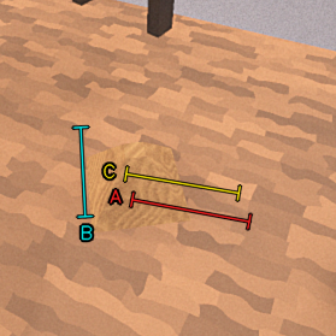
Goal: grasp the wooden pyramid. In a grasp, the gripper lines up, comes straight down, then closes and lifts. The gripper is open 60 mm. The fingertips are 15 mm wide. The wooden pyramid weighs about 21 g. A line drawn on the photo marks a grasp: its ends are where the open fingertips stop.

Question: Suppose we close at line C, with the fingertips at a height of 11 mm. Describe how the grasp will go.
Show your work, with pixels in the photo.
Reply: Open fingertips: (126, 174) and (238, 193)
Way in: a finger hits the wooden pyramid at (125, 144).
Answer: A finger hits the wooden pyramid on the way in.
